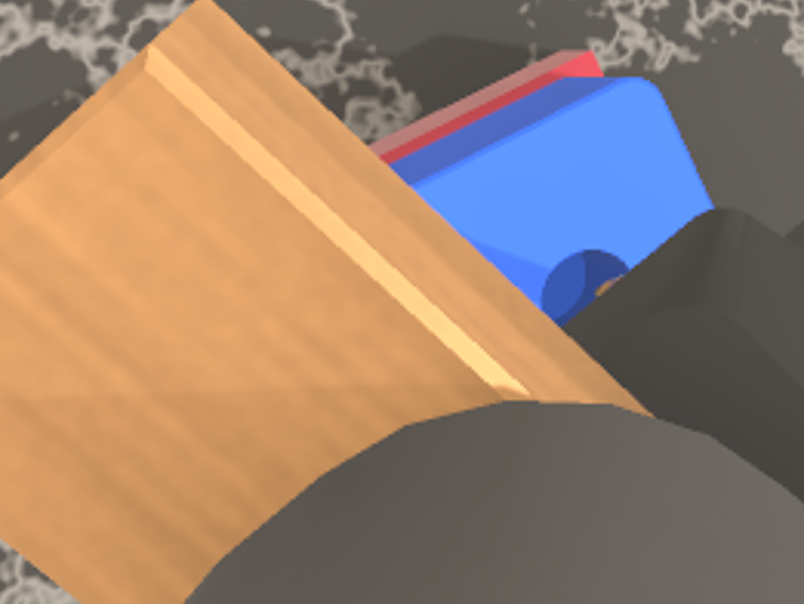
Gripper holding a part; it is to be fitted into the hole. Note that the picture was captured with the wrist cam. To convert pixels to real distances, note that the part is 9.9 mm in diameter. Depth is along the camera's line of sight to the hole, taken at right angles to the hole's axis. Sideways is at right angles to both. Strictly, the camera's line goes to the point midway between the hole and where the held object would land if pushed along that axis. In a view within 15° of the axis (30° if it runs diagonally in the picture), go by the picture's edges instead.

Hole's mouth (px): (589, 300)
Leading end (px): (598, 291)
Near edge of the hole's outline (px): (546, 279)
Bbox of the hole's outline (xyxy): [540, 249, 637, 350]
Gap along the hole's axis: 0 mm
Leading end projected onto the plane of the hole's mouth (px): (597, 291)
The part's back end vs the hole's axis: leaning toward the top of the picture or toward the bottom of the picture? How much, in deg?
Hard to tell from this view: probably between 15.0 degrees up and 13.0 degrees down. A closer look or another angle would help.
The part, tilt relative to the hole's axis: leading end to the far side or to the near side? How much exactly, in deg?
Can't tell exactly from this view: somewhere between 22.0 degrees to the near side and 6.0 degrees to the far side. I'd look again from closer, or from another side.
